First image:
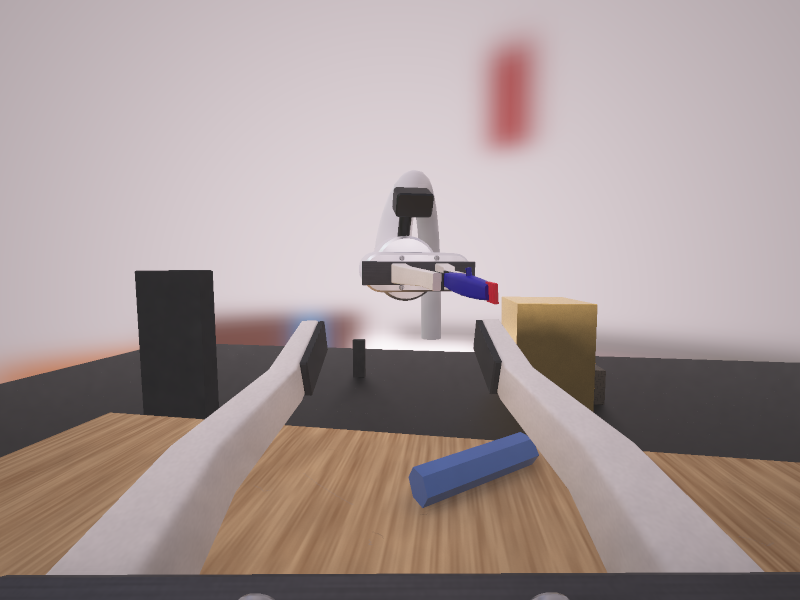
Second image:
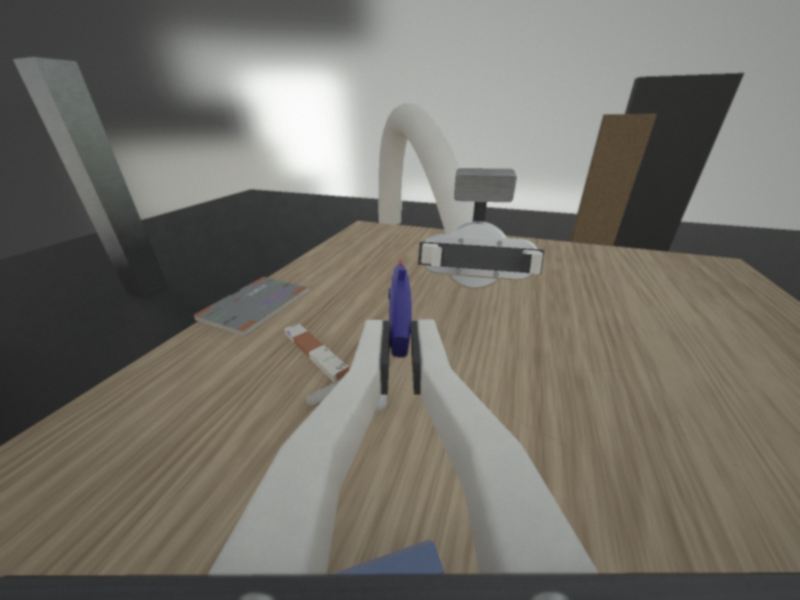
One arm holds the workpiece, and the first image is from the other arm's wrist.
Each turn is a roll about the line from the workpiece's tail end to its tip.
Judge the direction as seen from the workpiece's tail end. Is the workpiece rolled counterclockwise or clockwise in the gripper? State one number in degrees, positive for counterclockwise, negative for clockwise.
-7
